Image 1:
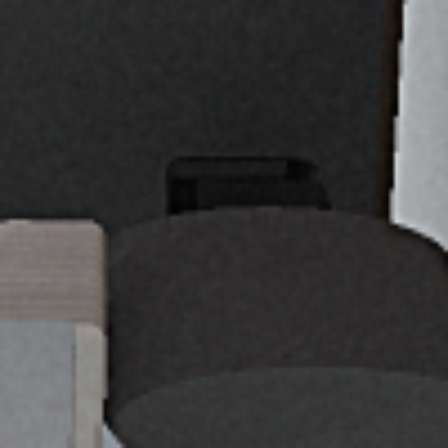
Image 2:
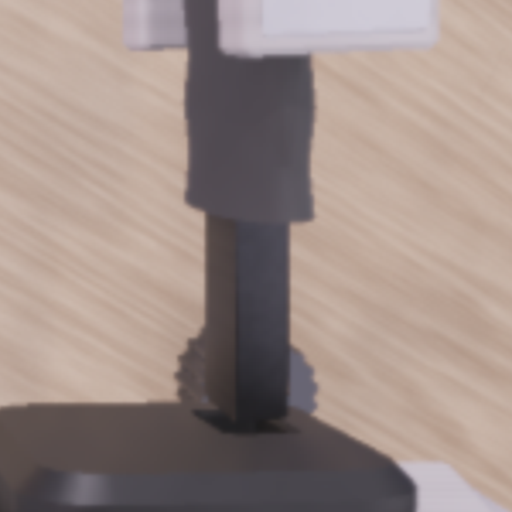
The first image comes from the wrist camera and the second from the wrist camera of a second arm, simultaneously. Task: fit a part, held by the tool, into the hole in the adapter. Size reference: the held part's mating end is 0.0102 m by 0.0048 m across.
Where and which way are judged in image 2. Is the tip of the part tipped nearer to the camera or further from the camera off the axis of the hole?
further
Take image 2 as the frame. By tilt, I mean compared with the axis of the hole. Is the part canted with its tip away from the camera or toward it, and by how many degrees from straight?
Tip away from the camera, 3°
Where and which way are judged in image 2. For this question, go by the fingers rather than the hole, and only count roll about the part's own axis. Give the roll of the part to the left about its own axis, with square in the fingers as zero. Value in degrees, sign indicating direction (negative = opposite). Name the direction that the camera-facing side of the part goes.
0
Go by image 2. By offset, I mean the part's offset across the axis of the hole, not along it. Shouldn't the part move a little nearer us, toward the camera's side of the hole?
Yes
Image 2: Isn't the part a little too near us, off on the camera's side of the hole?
No
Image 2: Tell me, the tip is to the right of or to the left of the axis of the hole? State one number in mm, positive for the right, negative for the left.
0.1
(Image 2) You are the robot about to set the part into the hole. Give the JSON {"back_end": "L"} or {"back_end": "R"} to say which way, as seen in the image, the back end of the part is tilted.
{"back_end": "L"}
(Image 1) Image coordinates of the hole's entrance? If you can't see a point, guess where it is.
(241, 198)
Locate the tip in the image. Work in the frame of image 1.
(260, 208)
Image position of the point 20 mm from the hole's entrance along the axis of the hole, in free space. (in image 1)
(266, 274)
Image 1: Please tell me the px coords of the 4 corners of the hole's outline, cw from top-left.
(172, 161), (313, 162), (310, 235), (170, 234)
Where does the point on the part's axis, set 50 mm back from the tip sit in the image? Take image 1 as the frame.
(312, 395)
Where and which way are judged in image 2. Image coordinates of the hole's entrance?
(244, 421)
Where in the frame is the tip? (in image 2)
(246, 408)
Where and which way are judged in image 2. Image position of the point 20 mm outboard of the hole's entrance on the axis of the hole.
(254, 190)
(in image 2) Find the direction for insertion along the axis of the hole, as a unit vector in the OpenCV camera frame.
[-0.02, 0.97, 0.24]
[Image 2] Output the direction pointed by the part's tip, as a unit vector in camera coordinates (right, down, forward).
[0.03, 0.96, 0.29]
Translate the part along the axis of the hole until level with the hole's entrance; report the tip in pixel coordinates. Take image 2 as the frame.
(245, 418)
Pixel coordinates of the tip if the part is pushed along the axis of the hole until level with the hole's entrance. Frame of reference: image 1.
(259, 205)
